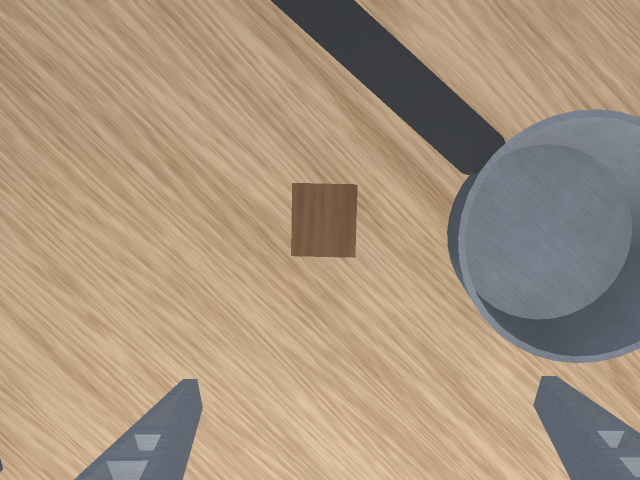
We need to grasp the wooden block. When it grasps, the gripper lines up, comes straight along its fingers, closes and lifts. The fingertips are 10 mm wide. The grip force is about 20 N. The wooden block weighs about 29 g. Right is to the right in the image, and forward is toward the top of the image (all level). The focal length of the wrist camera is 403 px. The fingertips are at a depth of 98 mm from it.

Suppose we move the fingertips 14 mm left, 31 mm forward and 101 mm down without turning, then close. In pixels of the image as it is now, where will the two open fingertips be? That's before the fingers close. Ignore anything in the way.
[233, 234] and [402, 231]

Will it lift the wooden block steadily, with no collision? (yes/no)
yes

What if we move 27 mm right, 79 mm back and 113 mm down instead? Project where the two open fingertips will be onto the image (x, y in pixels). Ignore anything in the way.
[318, 434] and [470, 433]

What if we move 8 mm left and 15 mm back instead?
[169, 452] and [500, 450]

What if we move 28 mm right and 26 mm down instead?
[315, 354] and [583, 351]

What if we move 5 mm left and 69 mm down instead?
[240, 314] and [438, 312]
